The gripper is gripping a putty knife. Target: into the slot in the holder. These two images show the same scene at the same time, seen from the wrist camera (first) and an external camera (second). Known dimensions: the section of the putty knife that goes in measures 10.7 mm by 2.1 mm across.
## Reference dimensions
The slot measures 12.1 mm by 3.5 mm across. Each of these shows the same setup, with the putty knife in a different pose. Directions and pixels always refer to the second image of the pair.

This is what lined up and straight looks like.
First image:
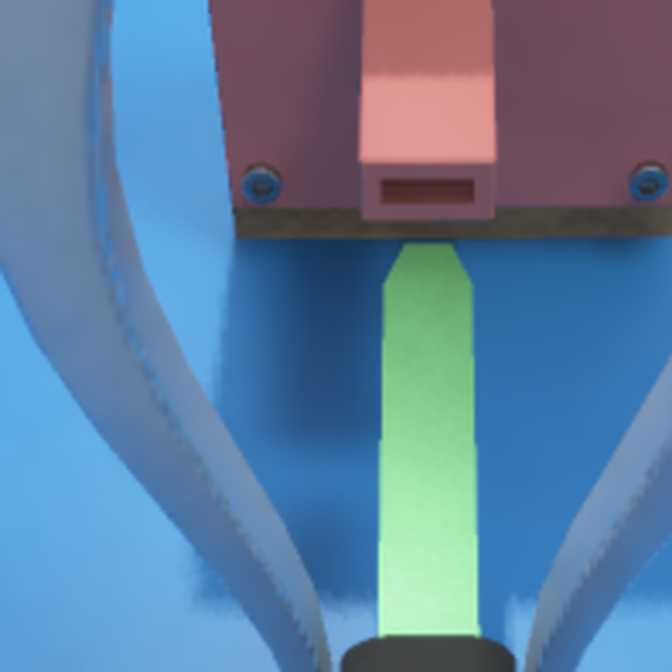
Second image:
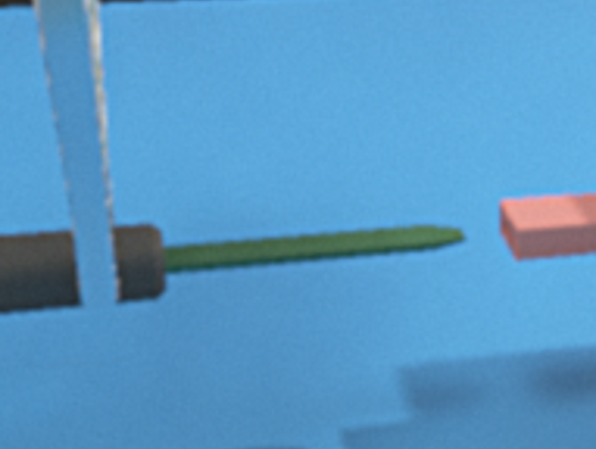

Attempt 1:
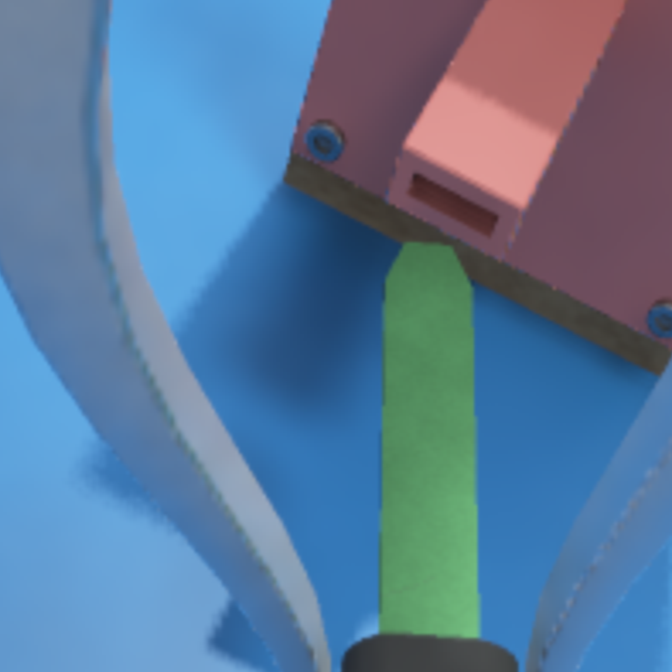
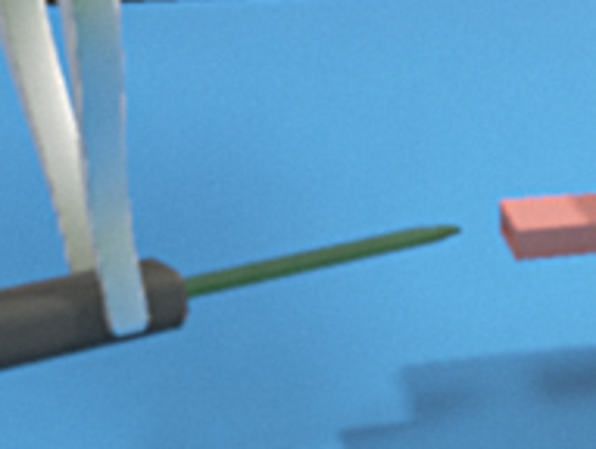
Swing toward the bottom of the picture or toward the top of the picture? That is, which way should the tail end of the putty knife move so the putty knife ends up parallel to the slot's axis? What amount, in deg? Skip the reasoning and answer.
up, 7°
